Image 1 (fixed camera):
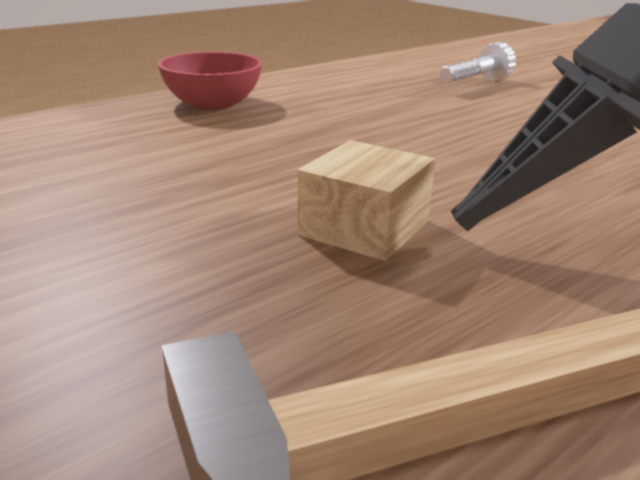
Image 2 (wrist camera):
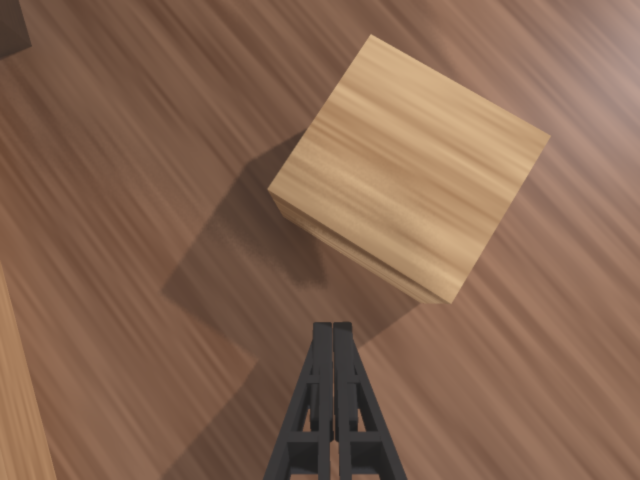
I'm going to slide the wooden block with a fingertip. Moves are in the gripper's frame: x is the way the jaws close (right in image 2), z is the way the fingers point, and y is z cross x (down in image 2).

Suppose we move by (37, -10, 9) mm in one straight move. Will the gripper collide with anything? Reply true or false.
true

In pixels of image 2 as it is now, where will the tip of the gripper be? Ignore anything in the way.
(448, 288)

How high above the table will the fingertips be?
15 mm

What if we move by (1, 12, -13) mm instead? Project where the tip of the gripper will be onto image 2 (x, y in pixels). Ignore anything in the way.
(338, 391)

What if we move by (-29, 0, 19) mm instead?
(249, 293)

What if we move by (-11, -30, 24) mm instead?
(295, 212)

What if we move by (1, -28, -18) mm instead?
(334, 310)
